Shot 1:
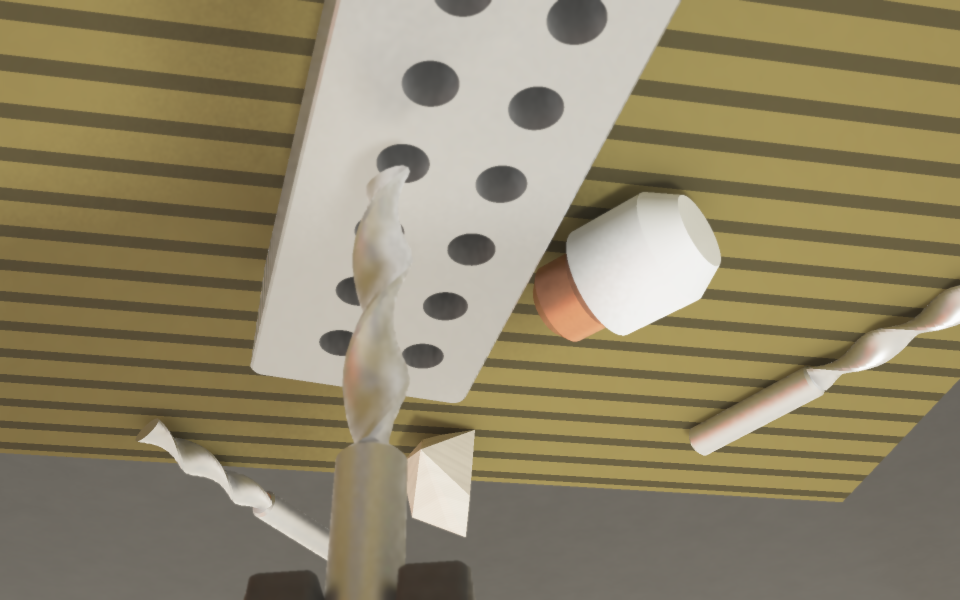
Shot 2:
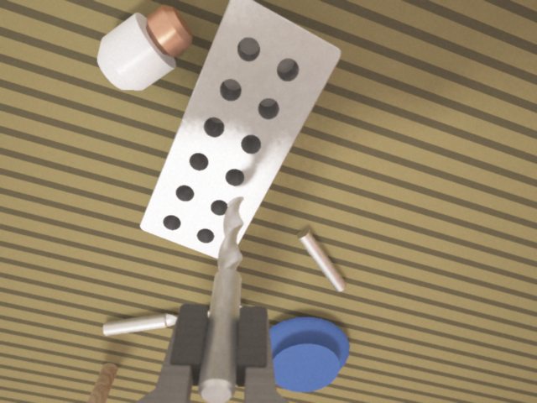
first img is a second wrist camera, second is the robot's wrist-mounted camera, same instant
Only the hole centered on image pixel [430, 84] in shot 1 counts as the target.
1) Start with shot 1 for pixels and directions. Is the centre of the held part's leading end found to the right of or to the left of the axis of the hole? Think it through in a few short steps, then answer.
Leading end at [387, 181], hole at [430, 84]
Gap along the axis ≈ 10.9 mm
Pushed straight in, it lands at [389, 134]
Its miss has a component of 40.2 px to the left
Scale that way ≈ 6.26 px/mm
Offset = 40.2 / 6.26 = 6.4 mm
So: left
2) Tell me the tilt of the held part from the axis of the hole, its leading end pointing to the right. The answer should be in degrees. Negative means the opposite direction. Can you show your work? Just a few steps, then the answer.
Leading end at [387, 181]
50 mm back along its center line: [372, 451]
If it were straight, that would be at [374, 460]
The difference has a component of 2.2 px to the left
At about 8.07 px/mm, that's 2.2 / 8.07 = 0.3 mm
Its tail end leans asin(0.3 / 50) = 0° that way
So: 0
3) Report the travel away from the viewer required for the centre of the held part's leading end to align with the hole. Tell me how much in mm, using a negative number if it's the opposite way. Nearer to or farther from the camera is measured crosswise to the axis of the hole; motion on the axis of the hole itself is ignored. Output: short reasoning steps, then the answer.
Shot 1: leading end at [387, 181], hole at [430, 84]
Shot 2: leading end at [235, 201], hole at [219, 207]
Let g be the gap along the axis, d the offset away from shot 1's camera, and s the offset to the right in shot 1
s ≈ -6.4 mm
In shot 1 it looks 15.0 mm out along the axis: 0.62 g + 0.78 d + 0.03 s = 15.0
In shot 2 it looks -4.1 mm out along the axis: 0.48 g - 0.88 d - 0.01 s = -4.1
Solving: g = 11.0 mm, d = 10.7 mm
So: -10.7
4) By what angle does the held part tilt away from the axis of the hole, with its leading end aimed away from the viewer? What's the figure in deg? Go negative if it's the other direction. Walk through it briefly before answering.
If it were straight, the held part would be seen about 44° from end-on
It's seen about 42° from end-on
Its tail end leans 44 - 42 = 2° toward the viewer, so its leading end points away from the viewer
So: 2
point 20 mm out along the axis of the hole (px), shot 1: [430, 173]
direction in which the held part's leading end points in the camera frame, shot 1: [-0.03, -0.75, 0.66]
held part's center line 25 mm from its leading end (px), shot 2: [232, 233]
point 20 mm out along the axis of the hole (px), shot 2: [215, 229]
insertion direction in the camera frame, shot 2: [-0.03, -0.46, 0.89]
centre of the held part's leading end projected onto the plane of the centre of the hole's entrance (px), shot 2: [237, 190]
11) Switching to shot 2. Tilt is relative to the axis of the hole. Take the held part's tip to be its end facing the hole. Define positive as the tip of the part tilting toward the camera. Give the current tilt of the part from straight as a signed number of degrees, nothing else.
2
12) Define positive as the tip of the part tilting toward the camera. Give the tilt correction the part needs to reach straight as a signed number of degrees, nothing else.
-2
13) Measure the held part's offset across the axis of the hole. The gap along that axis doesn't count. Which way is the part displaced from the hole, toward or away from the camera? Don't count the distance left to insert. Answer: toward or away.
toward
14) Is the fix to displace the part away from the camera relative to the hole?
Yes
